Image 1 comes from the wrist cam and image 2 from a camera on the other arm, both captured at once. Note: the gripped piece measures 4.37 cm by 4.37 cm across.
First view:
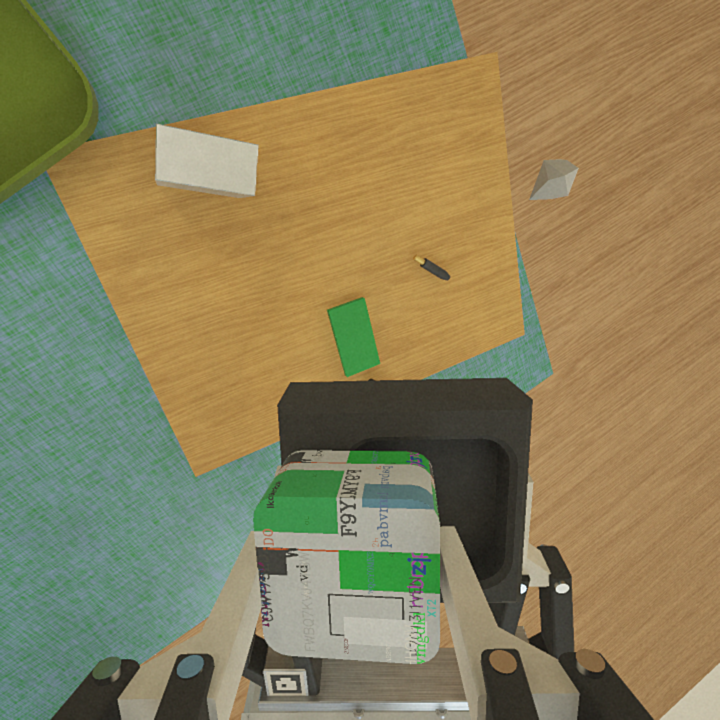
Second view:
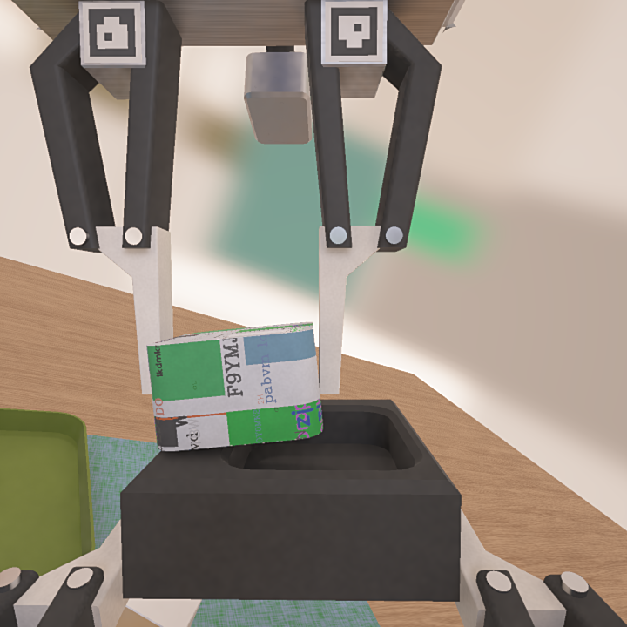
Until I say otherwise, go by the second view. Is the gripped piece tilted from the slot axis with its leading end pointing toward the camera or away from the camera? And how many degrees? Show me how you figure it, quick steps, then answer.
Leading end at (250, 418)
20 mm back along its center line: (243, 353)
If it were straight, that would be at (249, 353)
The difference has a component of 0.4 px away from the camera
At about 0.61 px/mm, that's 0.4 / 0.61 = 0.7 mm
Its tail end leans asin(0.7 / 20) = 2° that way, so its leading end points toward the camera
=> Toward, 2°
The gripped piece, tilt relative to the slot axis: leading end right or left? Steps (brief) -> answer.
Leading end at (250, 418)
20 mm back along its center line: (243, 353)
If it were straight, that would be at (249, 353)
The difference has a component of 6.1 px left
At about 3.33 px/mm, that's 6.1 / 3.33 = 1.8 mm
Its tail end leans asin(1.8 / 20) = 5° that way, so its leading end points right
=> Right
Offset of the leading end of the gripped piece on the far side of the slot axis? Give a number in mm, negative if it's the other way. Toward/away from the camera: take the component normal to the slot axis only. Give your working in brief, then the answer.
The second view: leading end at (250, 418), slot at (320, 430)
The first view: leading end at (358, 520), slot at (428, 516)
Let g be the gap along the axis, d the offset away from the second view's camera, and s the offset to the right in the second view
s ≈ -21.1 mm
In the second view it looks 3.2 mm out along the axis: 0.94 g + 0.34 d + 0.03 s = 3.2
In the first view it looks -3.4 mm out along the axis: 0.55 g - 0.83 d + 0.13 s = -3.4
Solving: g = 3.1 mm, d = 2.8 mm
=> 2.8
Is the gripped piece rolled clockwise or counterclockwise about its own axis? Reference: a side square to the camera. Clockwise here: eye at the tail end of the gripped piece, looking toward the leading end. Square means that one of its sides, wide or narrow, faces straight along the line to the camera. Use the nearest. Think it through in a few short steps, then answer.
Across its leading end, its midline runs from (178, 425) to (321, 411)
Square to the camera, that would run from (175, 429) to (320, 408)
So it's rolled about 11° clockwise
=> Clockwise
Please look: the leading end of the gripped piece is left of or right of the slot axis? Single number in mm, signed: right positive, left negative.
-21.1
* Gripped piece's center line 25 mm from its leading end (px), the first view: (347, 577)
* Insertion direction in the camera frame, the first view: [0.02, -0.22, 0.98]
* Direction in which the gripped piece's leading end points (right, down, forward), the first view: [0.11, -0.20, 0.97]
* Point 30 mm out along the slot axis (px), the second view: (320, 331)
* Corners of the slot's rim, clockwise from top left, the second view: (252, 406), (386, 406), (423, 467), (220, 466)
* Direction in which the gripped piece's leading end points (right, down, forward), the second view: [0.10, 1.00, 0.02]
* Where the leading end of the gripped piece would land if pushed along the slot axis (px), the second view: (250, 428)
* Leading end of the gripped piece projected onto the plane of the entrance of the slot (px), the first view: (358, 514)
